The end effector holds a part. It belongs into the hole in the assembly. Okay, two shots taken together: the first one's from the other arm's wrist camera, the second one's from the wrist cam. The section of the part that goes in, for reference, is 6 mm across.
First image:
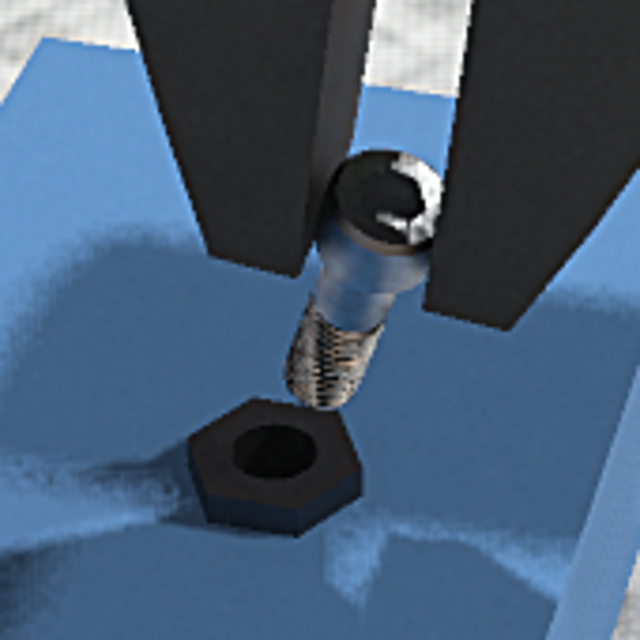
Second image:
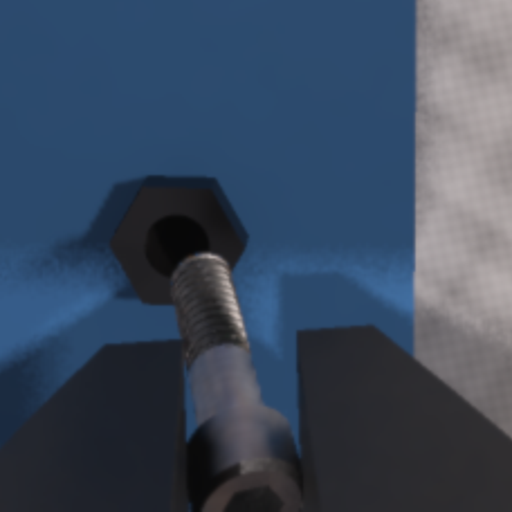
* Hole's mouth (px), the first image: [274, 451]
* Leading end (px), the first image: [319, 378]
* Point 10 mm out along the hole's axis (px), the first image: [272, 349]
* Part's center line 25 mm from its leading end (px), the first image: [391, 199]
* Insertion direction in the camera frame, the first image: [0.01, 0.85, 0.53]
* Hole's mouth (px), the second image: [177, 246]
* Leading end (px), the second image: [200, 277]
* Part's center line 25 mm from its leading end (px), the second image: [250, 507]
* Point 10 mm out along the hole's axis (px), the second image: [159, 295]
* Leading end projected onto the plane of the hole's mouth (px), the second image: [211, 241]
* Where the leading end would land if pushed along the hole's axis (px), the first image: [320, 454]
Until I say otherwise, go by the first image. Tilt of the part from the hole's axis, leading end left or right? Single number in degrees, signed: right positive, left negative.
-12.1
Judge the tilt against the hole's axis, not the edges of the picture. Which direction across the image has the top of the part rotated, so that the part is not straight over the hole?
Right
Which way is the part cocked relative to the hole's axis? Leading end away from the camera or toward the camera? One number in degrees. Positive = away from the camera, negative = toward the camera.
20.9
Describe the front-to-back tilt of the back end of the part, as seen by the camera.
Leaning toward the camera
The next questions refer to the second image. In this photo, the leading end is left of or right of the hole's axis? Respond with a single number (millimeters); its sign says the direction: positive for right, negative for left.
3.2
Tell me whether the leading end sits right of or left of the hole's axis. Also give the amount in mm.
Right, 3.2 mm
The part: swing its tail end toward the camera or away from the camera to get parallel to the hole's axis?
Toward
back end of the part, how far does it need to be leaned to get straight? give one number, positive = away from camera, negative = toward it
-10.4°
